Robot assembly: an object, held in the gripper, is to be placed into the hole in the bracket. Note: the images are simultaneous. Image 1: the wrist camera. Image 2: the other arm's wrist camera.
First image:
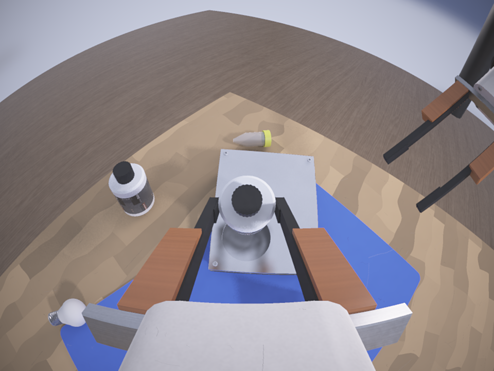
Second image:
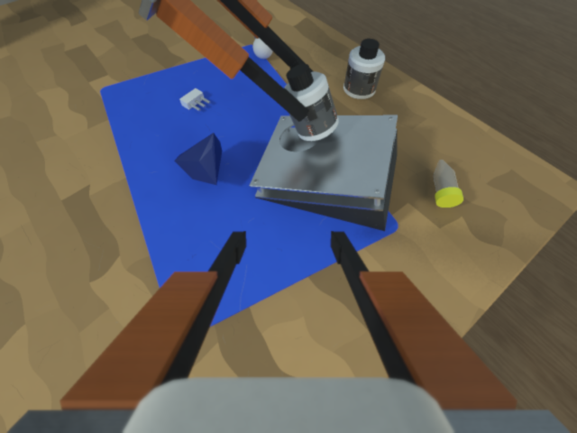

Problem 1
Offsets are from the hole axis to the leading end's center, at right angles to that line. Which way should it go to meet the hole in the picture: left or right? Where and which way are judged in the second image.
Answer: Left

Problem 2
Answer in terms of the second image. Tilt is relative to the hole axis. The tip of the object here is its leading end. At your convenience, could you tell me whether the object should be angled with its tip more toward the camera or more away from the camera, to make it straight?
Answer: Away

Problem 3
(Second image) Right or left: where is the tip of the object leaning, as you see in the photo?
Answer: right

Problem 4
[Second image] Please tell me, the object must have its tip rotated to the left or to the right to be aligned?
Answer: To the left.

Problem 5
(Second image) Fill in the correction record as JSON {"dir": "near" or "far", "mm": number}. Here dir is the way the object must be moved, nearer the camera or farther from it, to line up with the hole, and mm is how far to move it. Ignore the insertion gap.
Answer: {"dir": "far", "mm": 7.2}

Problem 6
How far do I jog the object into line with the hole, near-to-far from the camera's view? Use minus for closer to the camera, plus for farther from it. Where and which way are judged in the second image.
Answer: +7.2 mm
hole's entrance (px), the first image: [246, 237]
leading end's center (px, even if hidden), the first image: [247, 212]
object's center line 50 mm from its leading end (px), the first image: [247, 201]
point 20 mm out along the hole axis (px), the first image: [247, 232]
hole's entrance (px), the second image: [300, 136]
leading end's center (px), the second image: [318, 128]
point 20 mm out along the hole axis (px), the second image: [295, 119]
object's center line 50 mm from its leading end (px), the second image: [300, 78]
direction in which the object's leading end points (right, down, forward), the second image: [0.37, 0.59, 0.72]
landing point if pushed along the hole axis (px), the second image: [320, 135]
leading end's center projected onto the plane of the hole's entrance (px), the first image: [246, 215]

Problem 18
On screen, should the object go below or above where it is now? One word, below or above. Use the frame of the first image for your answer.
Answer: below

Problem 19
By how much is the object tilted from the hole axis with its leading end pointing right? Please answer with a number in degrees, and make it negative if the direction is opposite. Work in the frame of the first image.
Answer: 3

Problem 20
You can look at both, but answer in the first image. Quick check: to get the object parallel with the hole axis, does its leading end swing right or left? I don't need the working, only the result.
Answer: left
